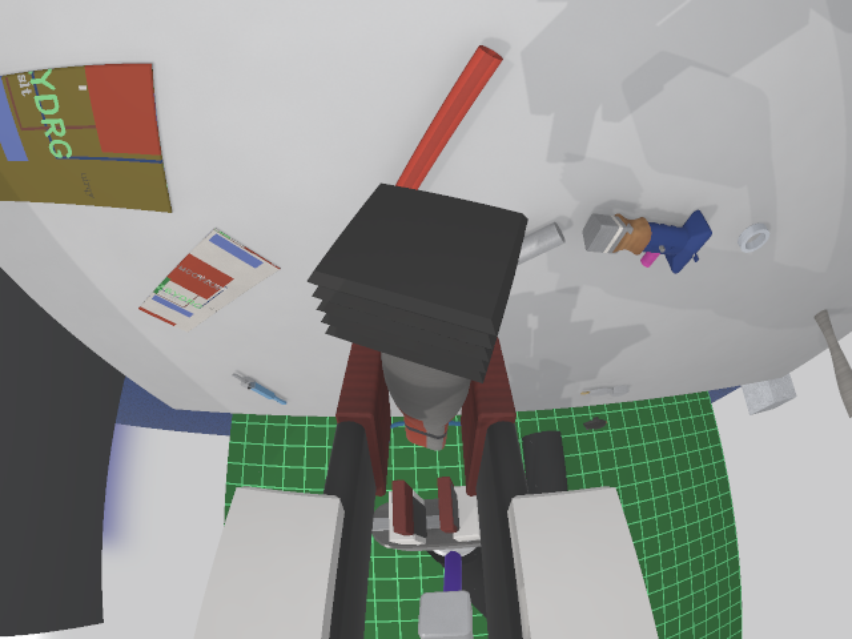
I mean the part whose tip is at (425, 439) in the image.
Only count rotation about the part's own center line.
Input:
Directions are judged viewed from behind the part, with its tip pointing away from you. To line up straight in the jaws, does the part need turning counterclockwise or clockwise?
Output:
counterclockwise
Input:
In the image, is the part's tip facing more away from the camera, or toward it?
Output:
away
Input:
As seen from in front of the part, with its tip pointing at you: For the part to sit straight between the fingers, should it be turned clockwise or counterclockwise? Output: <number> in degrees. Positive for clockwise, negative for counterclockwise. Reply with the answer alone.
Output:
20
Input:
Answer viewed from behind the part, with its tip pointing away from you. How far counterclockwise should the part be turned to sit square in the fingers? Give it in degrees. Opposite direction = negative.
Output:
20
